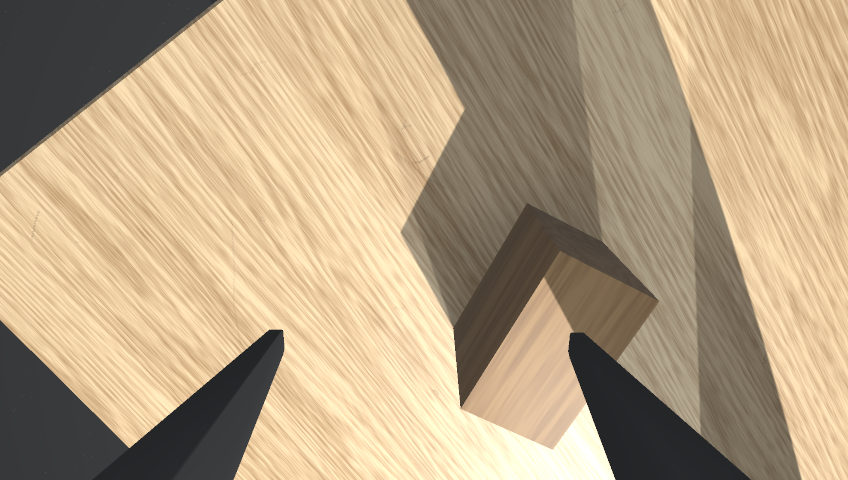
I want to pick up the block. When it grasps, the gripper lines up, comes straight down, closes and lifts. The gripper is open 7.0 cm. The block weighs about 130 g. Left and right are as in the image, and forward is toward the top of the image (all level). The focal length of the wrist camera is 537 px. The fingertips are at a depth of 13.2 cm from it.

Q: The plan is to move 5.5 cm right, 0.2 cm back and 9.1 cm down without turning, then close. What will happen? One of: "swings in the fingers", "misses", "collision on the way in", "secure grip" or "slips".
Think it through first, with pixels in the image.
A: Open fingertips: (477, 233) and (649, 235)
Their height above the table: 3.9 cm
Way in: clear.
The fingers overlap it by 2.8 cm from their tips.
They meet a corner or a slope.
That's too steep for friction to hold.
Answer: slips

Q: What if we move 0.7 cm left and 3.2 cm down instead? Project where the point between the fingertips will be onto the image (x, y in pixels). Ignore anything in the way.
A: (404, 288)

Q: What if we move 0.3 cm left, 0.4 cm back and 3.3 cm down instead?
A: (417, 299)

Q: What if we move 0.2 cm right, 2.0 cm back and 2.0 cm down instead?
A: (432, 367)

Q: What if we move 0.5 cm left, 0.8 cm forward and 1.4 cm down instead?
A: (407, 287)

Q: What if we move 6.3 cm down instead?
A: (427, 253)

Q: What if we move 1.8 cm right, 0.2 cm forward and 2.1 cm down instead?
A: (491, 299)
